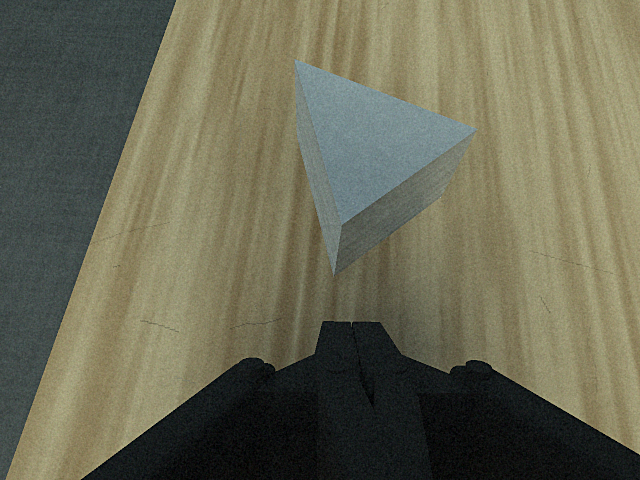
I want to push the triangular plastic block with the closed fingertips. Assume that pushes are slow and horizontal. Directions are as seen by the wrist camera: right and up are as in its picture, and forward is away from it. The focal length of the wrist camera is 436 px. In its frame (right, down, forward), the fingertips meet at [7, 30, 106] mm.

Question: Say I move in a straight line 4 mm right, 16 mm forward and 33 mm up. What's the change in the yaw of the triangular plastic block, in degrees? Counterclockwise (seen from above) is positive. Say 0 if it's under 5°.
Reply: -8

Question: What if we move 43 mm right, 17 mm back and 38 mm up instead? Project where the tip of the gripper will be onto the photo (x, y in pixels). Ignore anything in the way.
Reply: [567, 201]

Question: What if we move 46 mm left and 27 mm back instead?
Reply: [106, 403]
